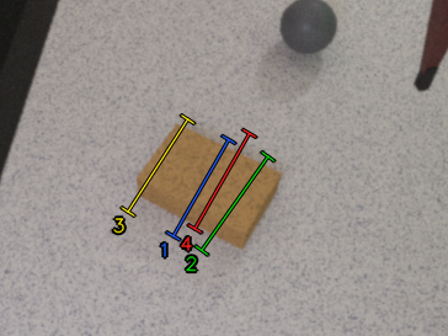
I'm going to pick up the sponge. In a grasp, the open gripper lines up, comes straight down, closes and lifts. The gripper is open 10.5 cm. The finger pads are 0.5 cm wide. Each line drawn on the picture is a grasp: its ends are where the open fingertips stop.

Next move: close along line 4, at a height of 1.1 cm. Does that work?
Yes
